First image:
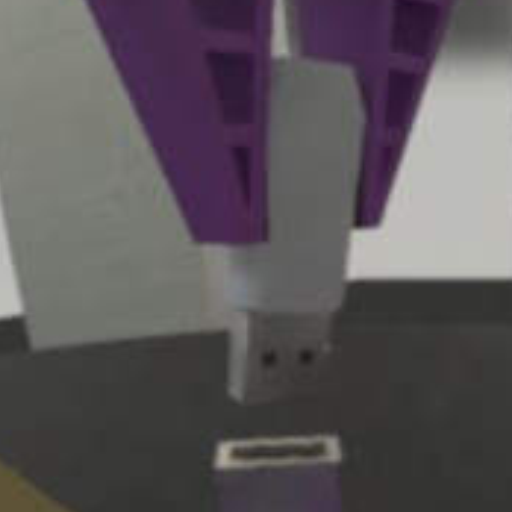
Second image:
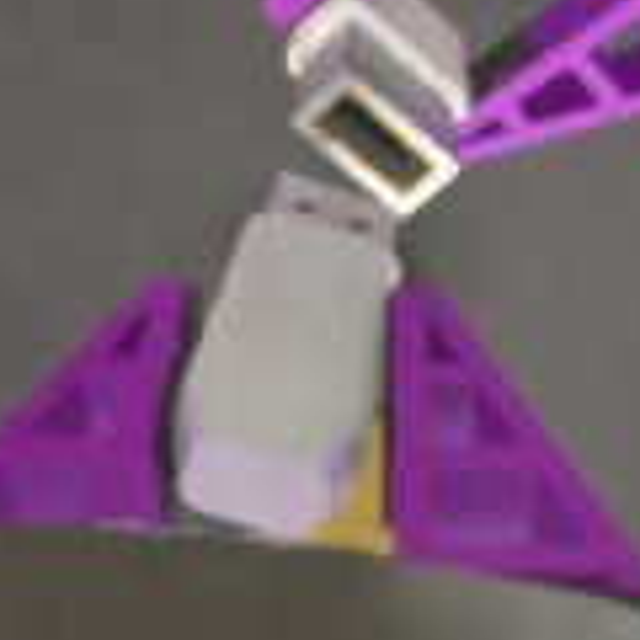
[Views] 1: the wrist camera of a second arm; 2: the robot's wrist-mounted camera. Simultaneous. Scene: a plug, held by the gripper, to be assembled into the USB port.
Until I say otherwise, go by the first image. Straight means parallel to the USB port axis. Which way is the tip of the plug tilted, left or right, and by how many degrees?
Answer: Left, 6 degrees

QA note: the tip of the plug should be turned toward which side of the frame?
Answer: Right

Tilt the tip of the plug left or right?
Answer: Right

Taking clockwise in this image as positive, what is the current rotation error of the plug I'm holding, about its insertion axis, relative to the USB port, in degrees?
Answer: -27°

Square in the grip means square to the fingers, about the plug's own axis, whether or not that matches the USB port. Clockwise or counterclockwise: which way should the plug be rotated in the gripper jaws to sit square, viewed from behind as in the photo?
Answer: Counterclockwise

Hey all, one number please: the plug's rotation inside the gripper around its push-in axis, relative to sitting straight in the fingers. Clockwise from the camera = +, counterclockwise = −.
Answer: 17°

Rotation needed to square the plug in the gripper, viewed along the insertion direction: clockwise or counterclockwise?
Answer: Counterclockwise

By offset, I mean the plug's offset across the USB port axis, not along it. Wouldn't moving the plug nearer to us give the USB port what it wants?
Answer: Yes
